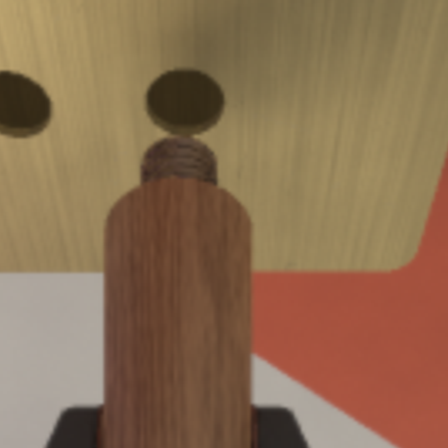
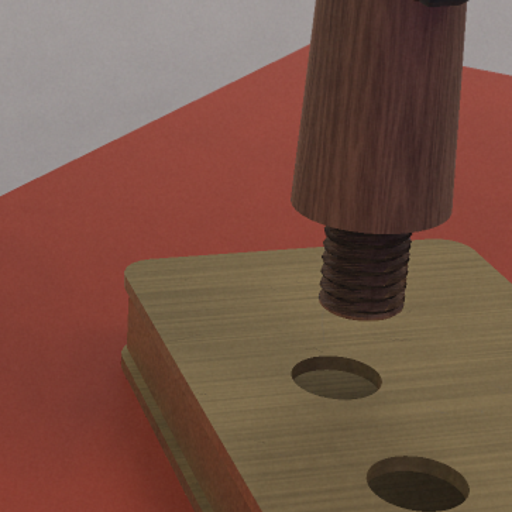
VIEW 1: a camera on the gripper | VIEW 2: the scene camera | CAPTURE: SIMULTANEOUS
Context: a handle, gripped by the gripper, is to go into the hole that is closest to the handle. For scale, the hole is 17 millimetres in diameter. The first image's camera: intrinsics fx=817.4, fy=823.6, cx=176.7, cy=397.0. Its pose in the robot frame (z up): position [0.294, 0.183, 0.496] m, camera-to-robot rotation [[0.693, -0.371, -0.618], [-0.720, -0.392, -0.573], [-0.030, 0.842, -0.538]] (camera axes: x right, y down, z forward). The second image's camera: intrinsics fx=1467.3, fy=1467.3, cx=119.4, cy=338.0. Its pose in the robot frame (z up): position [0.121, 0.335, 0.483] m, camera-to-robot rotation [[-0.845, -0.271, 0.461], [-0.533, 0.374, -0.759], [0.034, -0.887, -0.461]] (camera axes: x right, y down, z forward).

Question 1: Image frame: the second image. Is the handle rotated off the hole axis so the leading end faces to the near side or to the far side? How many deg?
1° to the near side
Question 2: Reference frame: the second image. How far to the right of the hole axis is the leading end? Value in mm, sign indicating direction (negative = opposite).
2.9
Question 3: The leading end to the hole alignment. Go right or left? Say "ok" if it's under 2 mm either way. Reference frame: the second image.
Left
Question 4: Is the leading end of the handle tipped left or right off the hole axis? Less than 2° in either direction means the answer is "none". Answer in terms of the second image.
none
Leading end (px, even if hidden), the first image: (178, 164)
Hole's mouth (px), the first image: (184, 103)
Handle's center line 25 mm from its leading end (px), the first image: (178, 256)
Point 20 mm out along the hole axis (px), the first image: (182, 169)
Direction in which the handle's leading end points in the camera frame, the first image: [0.01, -0.84, 0.55]
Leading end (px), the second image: (360, 304)
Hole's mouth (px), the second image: (336, 377)
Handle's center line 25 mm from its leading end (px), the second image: (373, 174)
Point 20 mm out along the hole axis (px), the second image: (347, 280)
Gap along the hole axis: 15.5 mm
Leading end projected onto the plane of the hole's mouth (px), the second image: (351, 378)
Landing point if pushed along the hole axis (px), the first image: (181, 114)
